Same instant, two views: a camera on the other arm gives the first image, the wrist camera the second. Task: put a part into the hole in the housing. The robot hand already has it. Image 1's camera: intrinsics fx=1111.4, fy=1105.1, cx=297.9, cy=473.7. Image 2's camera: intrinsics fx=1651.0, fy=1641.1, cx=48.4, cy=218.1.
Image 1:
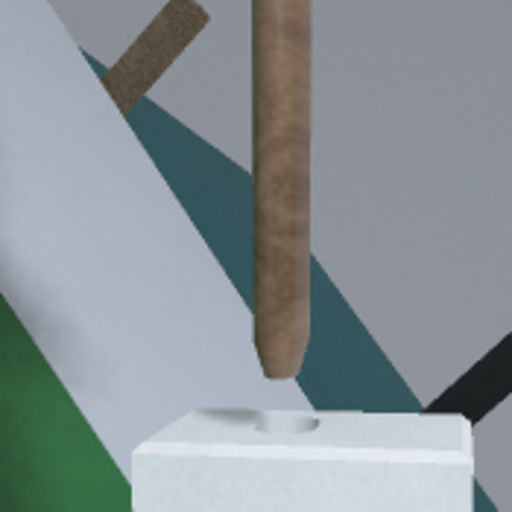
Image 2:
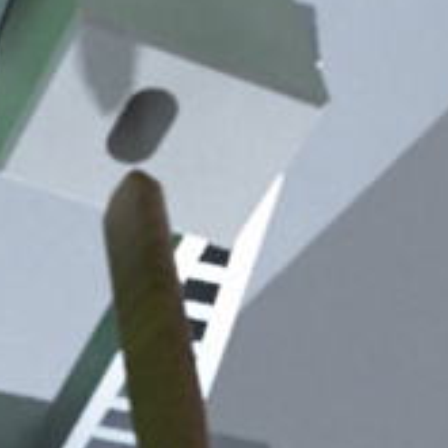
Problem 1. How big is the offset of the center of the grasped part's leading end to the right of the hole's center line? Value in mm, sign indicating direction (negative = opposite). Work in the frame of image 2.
-2.9
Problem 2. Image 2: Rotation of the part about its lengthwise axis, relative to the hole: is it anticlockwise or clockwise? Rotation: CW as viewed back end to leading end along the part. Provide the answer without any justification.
Clockwise
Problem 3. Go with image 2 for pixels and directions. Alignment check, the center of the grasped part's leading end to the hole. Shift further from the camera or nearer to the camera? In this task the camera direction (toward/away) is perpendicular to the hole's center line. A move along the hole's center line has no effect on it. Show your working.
Image 2: leading end at (128, 186), hole at (141, 126)
Image 1: leading end at (281, 376), hole at (288, 424)
Let g be the gap along the axis, d the offset away from image 2's camera, and s the offset to the right in image 2
s ≈ -2.9 mm
In image 2 it looks 6.9 mm out along the axis: 0.58 g + 0.81 d + 0.01 s = 6.9
In image 1 it looks 5.2 mm out along the axis: 0.99 g - 0.15 d + 0.07 s = 5.2
Solving: g = 6.1 mm, d = 4.2 mm
Answer: Nearer
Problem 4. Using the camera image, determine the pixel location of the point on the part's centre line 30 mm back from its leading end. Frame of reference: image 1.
(282, 81)
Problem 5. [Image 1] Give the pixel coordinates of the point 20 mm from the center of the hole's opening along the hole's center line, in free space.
(289, 243)
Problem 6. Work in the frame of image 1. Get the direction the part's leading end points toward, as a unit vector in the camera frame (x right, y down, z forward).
[0.00, 0.98, 0.21]
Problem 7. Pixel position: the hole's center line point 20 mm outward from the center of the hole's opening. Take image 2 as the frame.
(161, 227)
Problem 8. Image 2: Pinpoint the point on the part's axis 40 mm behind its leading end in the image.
(169, 420)
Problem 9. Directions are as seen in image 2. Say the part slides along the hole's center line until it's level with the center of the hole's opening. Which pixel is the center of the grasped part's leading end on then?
(123, 157)
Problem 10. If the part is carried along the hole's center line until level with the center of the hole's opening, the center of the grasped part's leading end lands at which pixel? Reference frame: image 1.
(281, 432)
